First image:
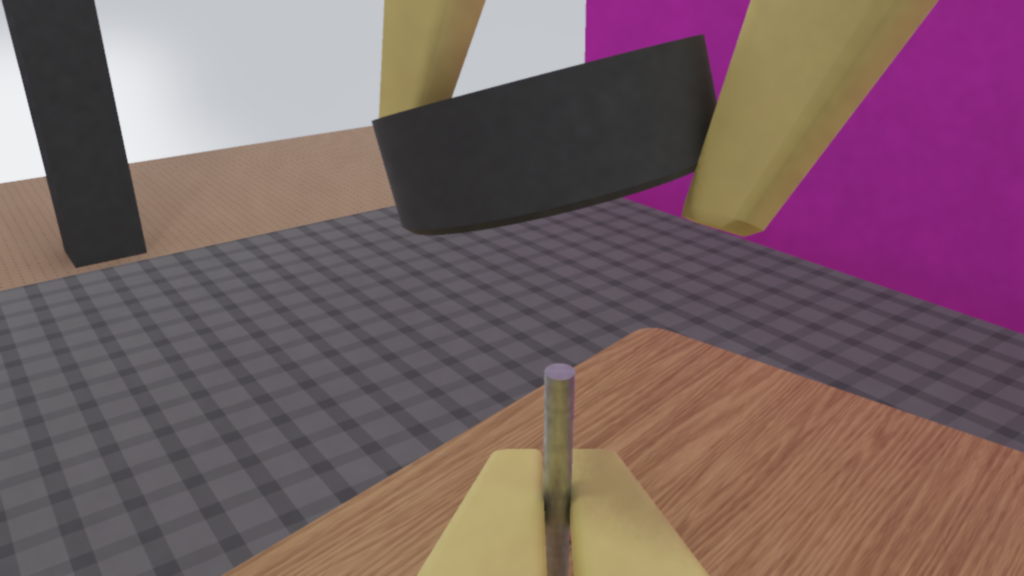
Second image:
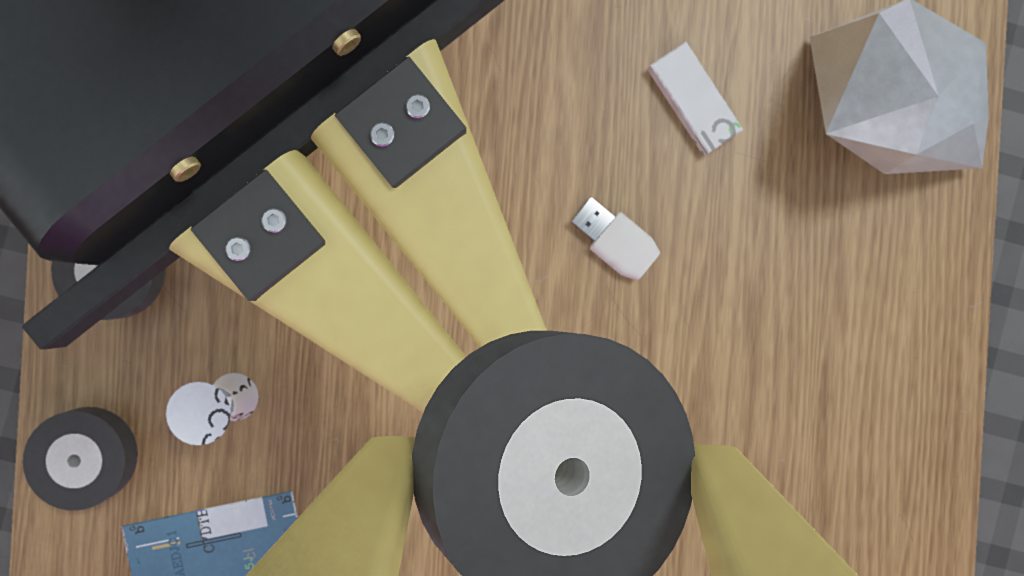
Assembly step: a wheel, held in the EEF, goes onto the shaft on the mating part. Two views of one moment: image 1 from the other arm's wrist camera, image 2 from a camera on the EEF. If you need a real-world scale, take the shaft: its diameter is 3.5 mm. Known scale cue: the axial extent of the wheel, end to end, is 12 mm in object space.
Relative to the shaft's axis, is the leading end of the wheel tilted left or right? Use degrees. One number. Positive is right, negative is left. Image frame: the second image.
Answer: -19
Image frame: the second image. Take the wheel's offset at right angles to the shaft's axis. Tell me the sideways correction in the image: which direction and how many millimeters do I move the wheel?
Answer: Left, 3.3 mm
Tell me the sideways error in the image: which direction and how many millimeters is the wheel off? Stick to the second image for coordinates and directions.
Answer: Right, 3.3 mm
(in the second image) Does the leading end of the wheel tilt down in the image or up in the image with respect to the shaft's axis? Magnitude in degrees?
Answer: 1° up
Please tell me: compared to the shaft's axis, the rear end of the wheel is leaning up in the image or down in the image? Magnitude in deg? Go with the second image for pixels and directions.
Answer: 1° down
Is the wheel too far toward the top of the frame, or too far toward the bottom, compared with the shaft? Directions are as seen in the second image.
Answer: Too far toward the bottom
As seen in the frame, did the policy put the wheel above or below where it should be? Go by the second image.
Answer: Below
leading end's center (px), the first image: [561, 189]
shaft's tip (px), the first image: [559, 371]
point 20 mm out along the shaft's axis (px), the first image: [563, 207]
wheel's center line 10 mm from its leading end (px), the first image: [539, 98]
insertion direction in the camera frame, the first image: [0.00, 0.89, 0.45]
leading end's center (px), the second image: [536, 458]
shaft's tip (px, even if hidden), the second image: [511, 411]
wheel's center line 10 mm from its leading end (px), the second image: [565, 473]
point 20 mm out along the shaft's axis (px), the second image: [512, 428]
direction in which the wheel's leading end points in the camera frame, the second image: [-0.35, 0.01, 0.94]
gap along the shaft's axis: 20.0 mm
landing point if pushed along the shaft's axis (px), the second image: [531, 437]
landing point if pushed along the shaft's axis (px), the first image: [558, 347]
